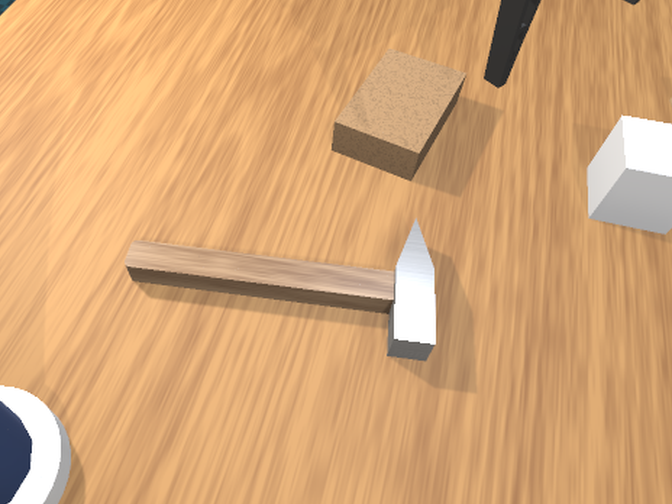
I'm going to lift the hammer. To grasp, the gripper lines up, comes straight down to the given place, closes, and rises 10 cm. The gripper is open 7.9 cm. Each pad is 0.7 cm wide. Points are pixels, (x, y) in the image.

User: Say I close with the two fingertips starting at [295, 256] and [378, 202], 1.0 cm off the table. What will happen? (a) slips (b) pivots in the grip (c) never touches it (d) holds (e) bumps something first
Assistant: c
